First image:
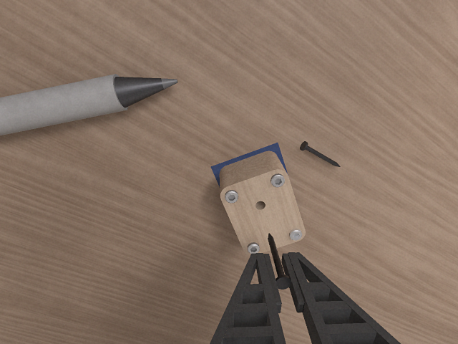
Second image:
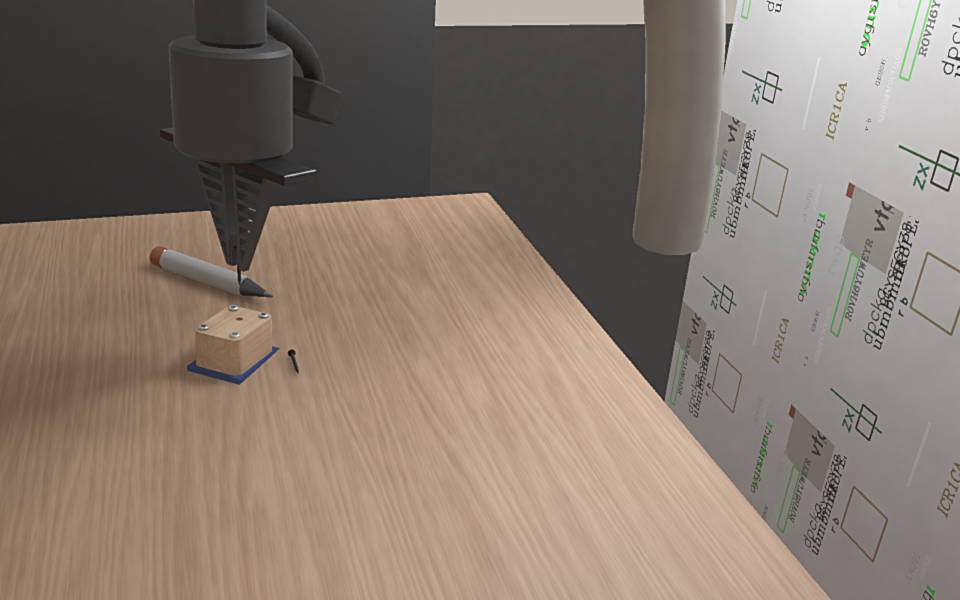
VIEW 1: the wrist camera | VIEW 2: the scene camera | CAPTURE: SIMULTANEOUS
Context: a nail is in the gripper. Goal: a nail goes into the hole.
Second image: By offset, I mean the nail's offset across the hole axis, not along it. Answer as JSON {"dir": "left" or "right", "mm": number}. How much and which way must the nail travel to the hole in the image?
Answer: {"dir": "left", "mm": 0.8}

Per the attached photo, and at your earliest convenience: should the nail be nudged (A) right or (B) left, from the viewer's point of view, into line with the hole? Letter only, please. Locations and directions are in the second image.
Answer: B
